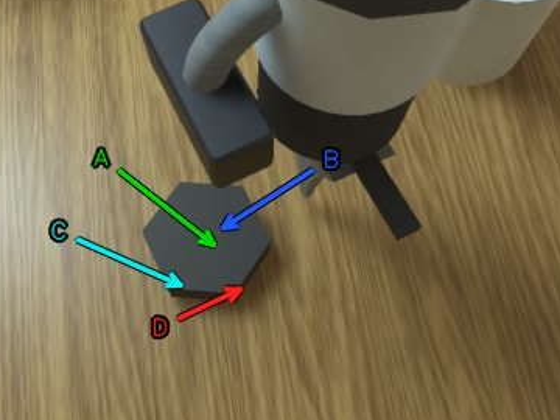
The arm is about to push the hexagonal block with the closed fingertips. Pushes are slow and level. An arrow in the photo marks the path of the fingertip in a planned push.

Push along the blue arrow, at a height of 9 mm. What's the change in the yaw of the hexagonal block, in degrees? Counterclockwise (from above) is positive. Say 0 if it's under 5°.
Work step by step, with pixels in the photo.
The push goes from (312, 170) to (223, 227).
In the photo, it goes mostly left.
The center of mass is at (207, 241).
The push's line passes through the center of mass.
Pushing left, through the center of mass, slides it with almost no turn.
Answer: 0
